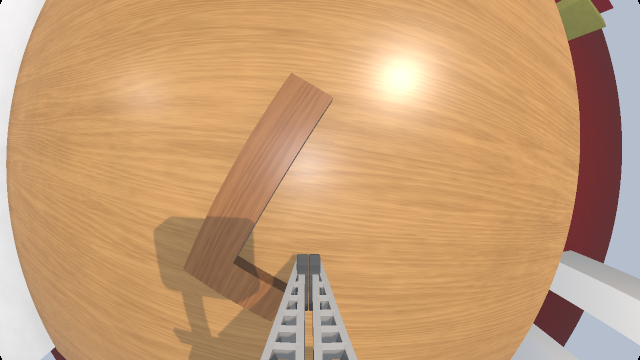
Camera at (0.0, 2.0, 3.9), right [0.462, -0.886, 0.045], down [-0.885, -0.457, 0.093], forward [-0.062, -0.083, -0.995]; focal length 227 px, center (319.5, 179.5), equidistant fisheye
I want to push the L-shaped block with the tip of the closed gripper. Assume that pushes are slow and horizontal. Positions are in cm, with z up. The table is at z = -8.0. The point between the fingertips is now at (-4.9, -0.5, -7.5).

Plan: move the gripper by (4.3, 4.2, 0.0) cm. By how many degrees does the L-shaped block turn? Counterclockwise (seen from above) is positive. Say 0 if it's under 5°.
14
